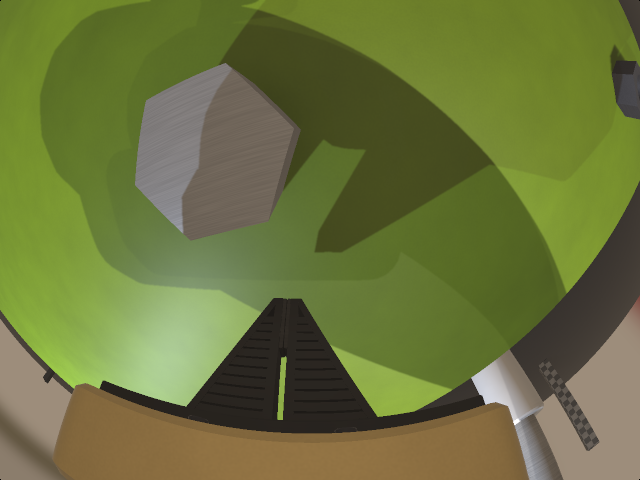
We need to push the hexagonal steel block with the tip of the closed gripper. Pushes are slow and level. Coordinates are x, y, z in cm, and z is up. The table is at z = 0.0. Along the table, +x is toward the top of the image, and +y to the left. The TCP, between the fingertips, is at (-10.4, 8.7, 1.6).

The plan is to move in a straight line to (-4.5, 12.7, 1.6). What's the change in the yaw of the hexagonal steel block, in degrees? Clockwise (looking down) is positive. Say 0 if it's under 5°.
48

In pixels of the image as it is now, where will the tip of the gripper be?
(165, 161)
